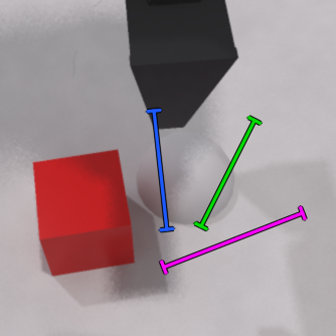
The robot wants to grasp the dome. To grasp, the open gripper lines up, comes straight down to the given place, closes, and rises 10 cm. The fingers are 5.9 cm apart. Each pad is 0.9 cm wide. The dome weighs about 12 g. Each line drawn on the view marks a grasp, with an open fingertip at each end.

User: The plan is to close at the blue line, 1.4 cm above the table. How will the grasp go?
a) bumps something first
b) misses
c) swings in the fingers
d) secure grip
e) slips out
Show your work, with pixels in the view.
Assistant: Open fingertips: (153, 110) and (166, 229)
Way in: clear.
The fingers overlap it by 0.6 cm from their tips.
They meet a corner or a slope.
That's too steep for friction to hold.
Answer: e
